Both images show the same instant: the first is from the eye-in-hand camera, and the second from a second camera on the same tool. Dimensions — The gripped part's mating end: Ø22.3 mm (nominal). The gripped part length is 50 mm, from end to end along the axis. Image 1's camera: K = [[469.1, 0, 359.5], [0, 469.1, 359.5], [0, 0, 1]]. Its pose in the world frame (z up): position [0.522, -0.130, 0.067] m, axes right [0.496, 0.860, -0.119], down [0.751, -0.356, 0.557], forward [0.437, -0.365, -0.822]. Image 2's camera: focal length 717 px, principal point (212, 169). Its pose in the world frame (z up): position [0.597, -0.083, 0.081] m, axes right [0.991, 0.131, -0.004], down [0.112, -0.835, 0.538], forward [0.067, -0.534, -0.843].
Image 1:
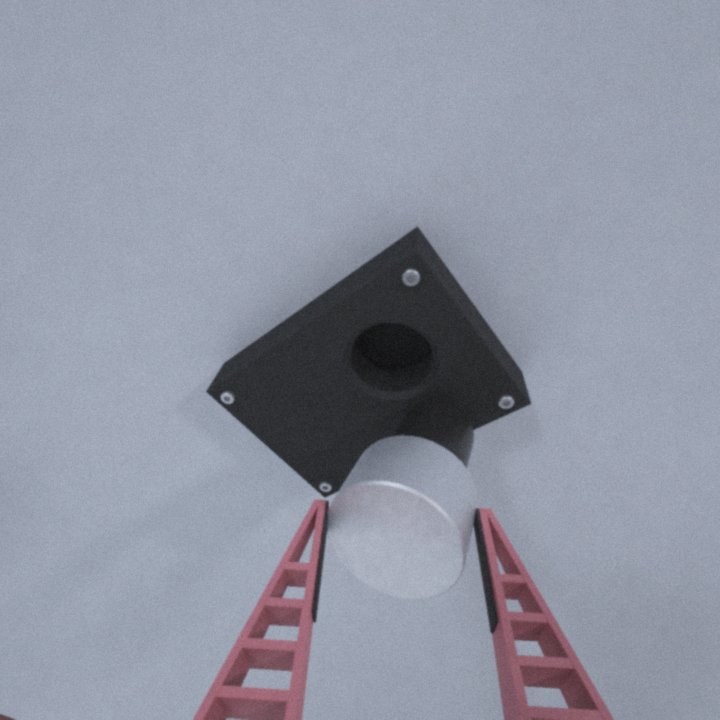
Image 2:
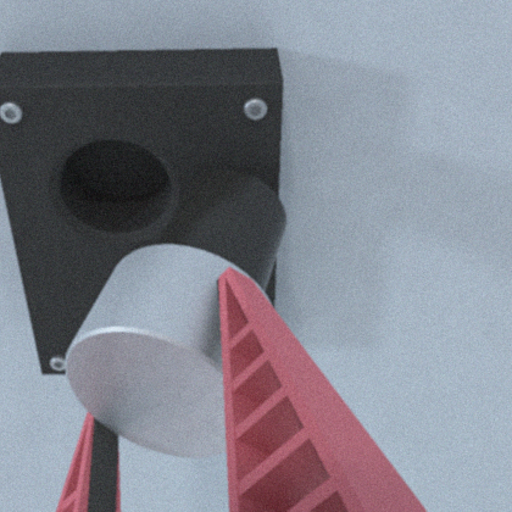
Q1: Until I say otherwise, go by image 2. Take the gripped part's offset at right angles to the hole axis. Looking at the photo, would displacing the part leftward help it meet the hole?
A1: Yes
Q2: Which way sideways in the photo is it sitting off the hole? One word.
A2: right
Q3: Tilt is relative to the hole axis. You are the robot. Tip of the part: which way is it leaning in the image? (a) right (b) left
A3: a
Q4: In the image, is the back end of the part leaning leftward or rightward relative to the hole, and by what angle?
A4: Leftward, 16°
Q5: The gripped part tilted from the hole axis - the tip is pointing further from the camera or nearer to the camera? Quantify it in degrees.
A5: Nearer, 6°
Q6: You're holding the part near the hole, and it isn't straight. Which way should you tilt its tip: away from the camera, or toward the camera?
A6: away
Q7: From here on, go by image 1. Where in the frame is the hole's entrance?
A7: (391, 362)
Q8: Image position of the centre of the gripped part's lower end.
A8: (438, 431)
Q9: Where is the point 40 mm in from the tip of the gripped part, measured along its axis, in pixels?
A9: (403, 515)
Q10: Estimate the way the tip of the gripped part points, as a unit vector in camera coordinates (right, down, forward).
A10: [0.35, -0.36, 0.86]
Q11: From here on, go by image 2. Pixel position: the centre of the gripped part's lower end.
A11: (237, 207)
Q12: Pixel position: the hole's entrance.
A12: (114, 192)
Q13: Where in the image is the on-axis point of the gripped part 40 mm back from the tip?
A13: (174, 352)
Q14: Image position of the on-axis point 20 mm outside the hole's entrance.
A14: (101, 251)
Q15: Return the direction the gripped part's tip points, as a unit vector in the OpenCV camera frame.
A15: [0.29, -0.58, 0.76]
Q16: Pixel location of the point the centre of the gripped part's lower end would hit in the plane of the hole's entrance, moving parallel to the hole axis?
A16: (236, 195)
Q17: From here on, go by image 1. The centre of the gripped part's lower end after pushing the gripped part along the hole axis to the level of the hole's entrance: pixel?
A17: (437, 421)
